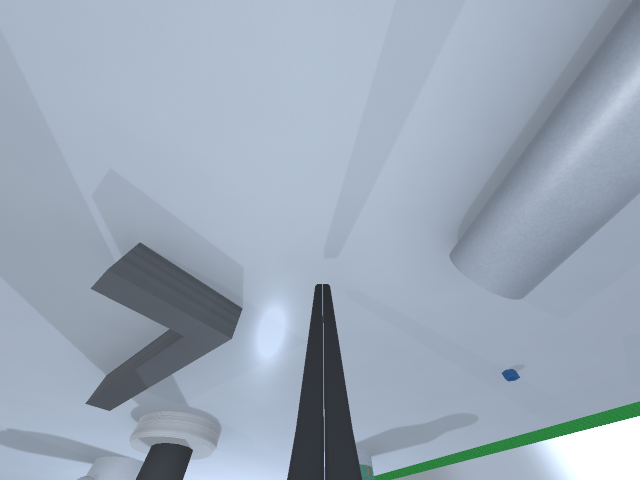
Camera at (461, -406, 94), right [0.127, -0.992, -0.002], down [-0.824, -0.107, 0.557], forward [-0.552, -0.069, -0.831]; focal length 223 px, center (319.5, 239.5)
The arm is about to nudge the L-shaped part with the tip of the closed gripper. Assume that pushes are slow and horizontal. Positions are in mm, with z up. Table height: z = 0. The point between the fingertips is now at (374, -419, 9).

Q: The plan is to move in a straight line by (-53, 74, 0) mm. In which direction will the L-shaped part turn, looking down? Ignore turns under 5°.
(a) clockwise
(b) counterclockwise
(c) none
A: c

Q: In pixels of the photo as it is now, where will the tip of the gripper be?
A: (198, 333)

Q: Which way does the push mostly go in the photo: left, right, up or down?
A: left

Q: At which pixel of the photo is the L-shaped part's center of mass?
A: (157, 347)
